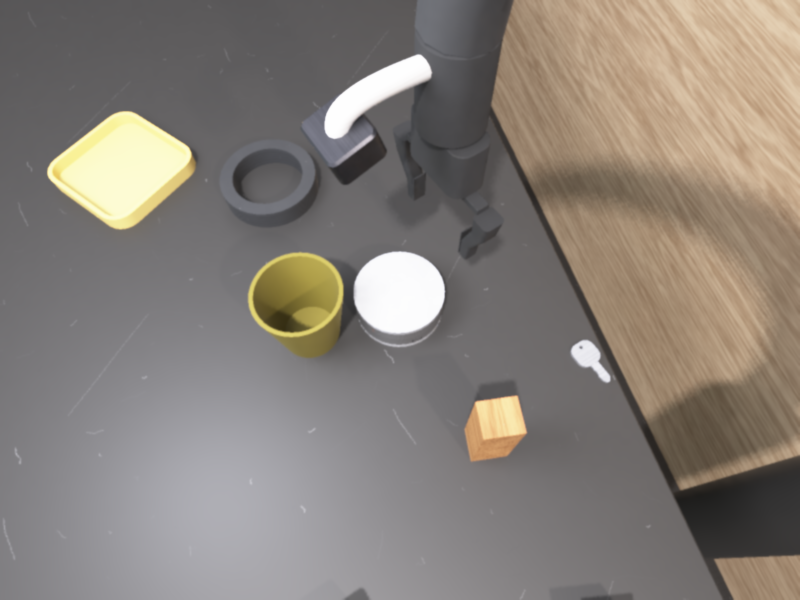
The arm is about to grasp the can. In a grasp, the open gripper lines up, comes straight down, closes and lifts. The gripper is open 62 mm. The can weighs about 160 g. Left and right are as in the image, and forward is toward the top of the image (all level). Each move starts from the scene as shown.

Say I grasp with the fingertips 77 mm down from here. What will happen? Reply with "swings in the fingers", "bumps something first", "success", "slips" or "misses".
slips

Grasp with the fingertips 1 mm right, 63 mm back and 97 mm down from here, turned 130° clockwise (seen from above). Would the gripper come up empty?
Yes.

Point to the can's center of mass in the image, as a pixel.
(399, 299)

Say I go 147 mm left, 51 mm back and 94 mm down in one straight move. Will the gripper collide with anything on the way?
Yes

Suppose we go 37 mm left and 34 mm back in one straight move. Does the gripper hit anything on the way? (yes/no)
no
